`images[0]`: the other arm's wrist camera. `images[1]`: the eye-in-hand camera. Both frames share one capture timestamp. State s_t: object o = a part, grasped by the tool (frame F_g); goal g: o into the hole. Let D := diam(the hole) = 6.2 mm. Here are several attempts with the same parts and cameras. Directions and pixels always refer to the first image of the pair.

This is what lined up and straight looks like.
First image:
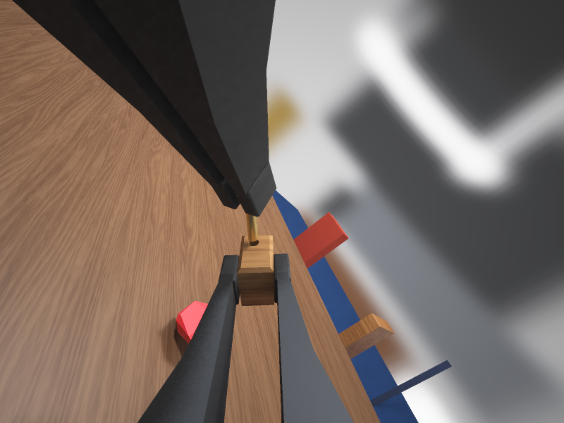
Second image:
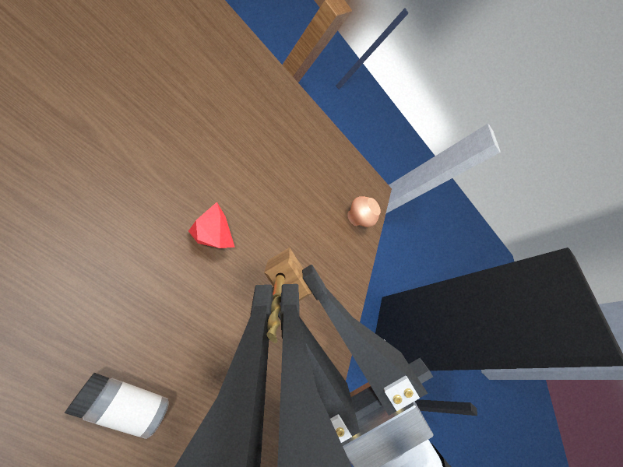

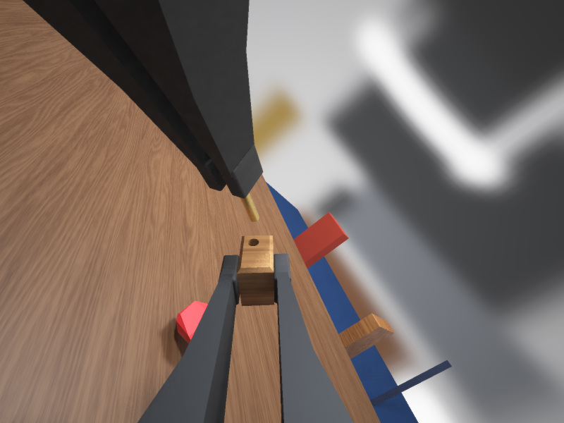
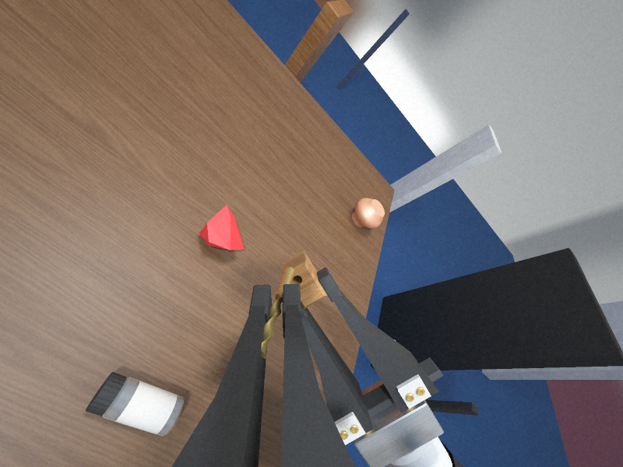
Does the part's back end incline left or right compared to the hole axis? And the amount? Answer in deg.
Left, 15 degrees
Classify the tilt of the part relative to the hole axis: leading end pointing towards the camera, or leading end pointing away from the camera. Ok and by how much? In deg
Away, 4 degrees
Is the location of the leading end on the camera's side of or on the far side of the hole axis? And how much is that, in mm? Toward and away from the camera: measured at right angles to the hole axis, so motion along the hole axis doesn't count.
Far side, 10.4 mm
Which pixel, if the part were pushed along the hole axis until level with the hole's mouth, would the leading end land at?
[255, 230]
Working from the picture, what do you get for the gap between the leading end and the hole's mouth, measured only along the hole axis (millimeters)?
8.4 mm

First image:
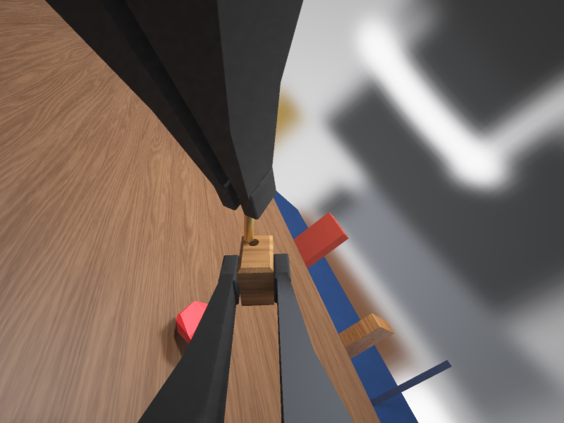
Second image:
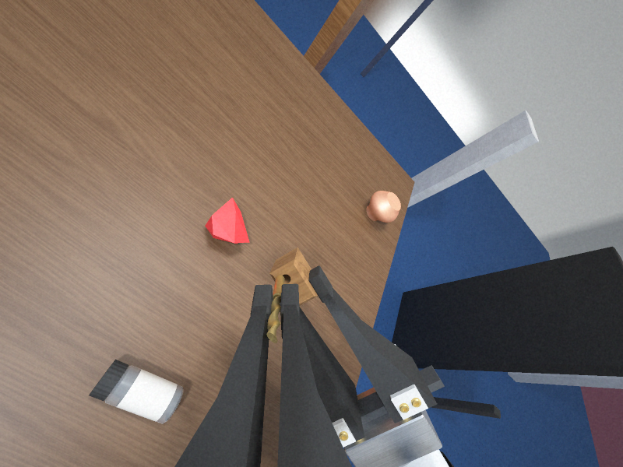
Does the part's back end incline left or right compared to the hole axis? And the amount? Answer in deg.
Right, 5 degrees
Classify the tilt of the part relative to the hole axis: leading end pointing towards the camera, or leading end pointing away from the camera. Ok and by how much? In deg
Away, 1 degree
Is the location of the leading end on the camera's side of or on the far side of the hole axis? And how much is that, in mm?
Far side, 2.2 mm
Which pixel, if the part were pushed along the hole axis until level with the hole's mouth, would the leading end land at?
[248, 240]
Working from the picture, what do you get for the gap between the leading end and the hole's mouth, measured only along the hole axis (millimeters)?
0.5 mm

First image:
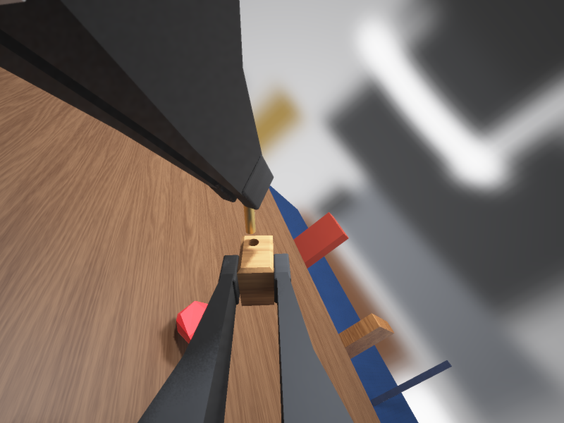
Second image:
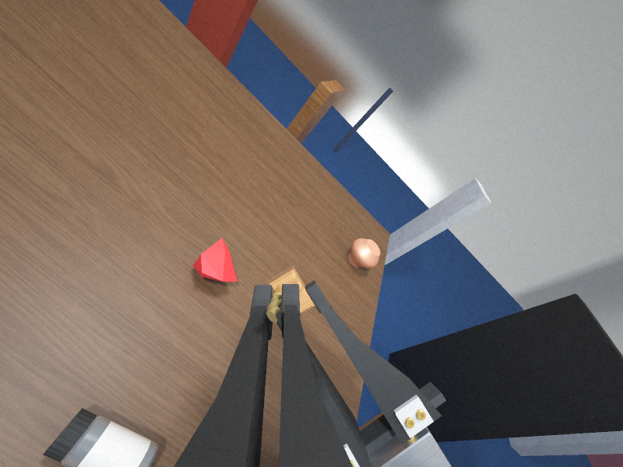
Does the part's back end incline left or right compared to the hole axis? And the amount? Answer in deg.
Right, 1 degree
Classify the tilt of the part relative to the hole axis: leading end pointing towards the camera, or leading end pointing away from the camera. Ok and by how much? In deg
Towards, 1 degree
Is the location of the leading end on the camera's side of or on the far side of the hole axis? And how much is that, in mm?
Far side, 2.1 mm
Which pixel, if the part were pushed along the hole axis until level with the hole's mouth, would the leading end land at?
[251, 240]
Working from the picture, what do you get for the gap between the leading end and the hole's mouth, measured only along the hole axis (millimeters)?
6.2 mm

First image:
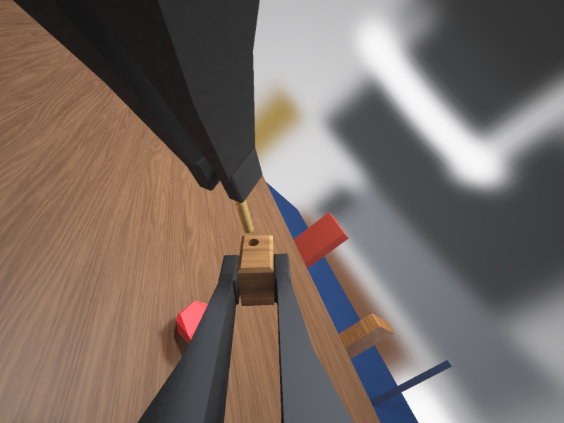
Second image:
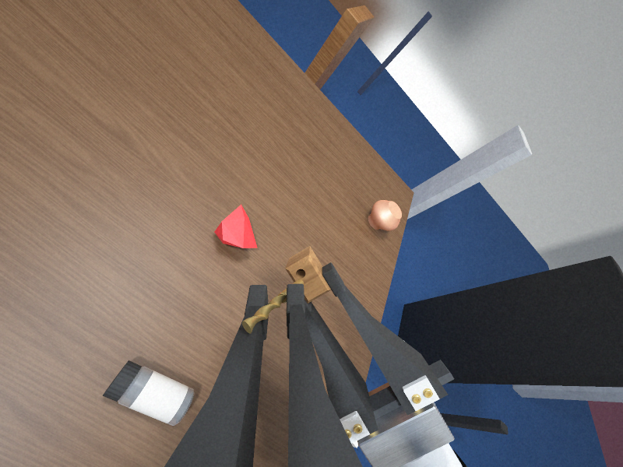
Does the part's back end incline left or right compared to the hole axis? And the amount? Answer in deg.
Left, 10 degrees
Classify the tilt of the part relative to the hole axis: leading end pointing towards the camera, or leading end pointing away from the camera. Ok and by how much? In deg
Towards, 13 degrees
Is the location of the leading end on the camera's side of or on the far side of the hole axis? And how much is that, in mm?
Camera's side, 2.4 mm
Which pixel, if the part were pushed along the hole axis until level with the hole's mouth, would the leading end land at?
[250, 245]
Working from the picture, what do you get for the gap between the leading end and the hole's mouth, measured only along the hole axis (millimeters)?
10.3 mm

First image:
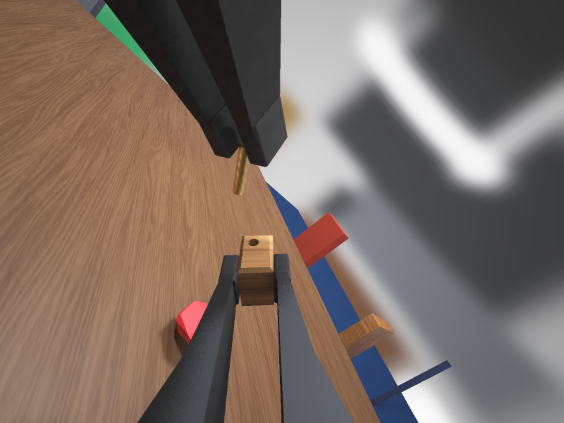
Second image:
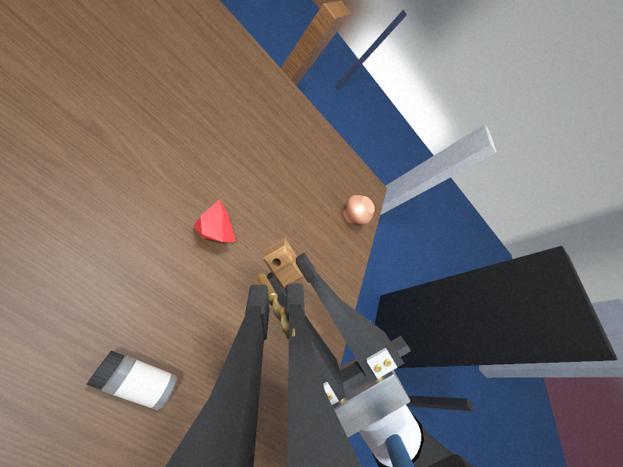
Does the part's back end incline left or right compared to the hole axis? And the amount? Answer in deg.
Right, 12 degrees
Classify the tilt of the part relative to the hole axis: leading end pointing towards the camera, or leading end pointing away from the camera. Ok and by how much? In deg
Away, 15 degrees
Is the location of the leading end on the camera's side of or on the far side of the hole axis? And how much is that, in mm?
Far side, 4.7 mm
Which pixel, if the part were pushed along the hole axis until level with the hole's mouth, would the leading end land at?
[242, 238]
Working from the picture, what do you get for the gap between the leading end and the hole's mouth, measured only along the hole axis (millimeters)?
30.6 mm
